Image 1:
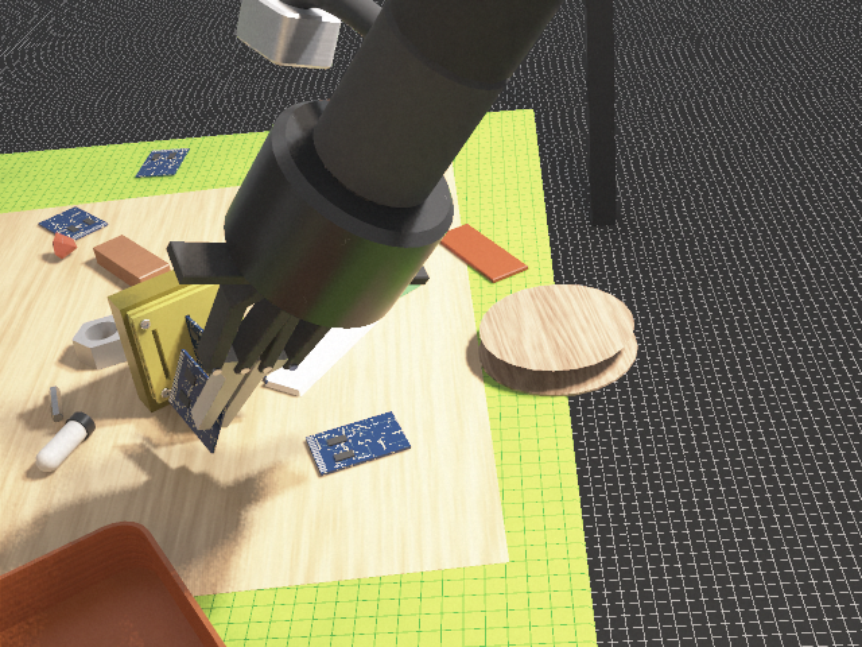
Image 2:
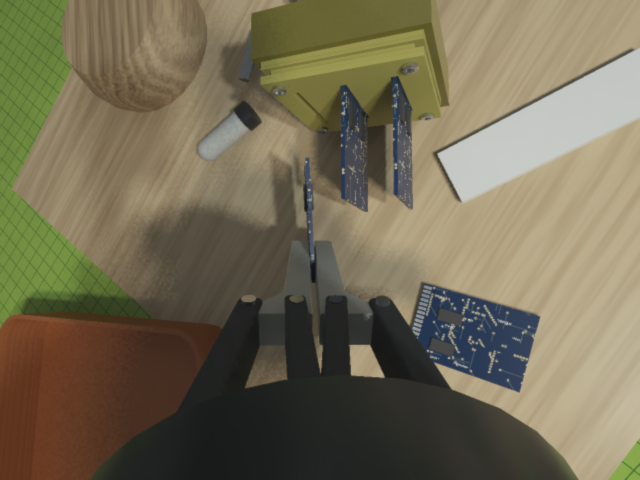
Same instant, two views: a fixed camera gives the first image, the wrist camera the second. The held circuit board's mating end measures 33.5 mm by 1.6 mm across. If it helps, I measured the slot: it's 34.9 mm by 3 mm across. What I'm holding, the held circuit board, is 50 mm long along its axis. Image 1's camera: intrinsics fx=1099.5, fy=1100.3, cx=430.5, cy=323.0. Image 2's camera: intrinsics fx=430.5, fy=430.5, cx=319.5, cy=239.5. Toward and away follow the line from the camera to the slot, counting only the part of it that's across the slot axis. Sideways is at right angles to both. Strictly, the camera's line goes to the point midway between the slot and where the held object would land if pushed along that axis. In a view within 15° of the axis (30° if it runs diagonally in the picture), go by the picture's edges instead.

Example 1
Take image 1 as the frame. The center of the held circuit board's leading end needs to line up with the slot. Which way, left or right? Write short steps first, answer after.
Leading end at (176,375), slot at (161,355)
Gap along the axis ≈ 24.3 mm
Pushed straight in, it lands at (157,356)
Its miss has a component of 3.4 px left
Scale that way ≈ 1.83 px/mm
Offset = 3.4 / 1.83 = 1.9 mm
Final answer: right
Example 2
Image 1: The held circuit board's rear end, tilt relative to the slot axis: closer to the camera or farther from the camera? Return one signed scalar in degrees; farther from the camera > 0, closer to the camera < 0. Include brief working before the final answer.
If it were straight, the held circuit board would be seen about 36° from end-on
It's seen about 44° from end-on
Its rear end leans 44 - 36 = 8° farther from the camera, so its leading end points closer to the camera
Final answer: +8
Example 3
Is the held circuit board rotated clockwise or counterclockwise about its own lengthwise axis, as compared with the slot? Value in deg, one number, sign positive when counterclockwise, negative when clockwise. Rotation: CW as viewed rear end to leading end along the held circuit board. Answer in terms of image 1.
-24
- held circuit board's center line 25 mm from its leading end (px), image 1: (197,400)
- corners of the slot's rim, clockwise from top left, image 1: (151,330), (156,328), (171,379), (166,381)
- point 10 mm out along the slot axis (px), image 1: (168,362)
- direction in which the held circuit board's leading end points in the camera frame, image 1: [-0.60, -0.50, 0.62]
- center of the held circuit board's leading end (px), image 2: (306,163)
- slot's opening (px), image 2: (311,109)
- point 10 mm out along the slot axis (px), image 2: (311,131)
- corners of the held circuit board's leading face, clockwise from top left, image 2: (305,157), (309,157), (307,169), (303,169)
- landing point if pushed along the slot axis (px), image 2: (306,109)
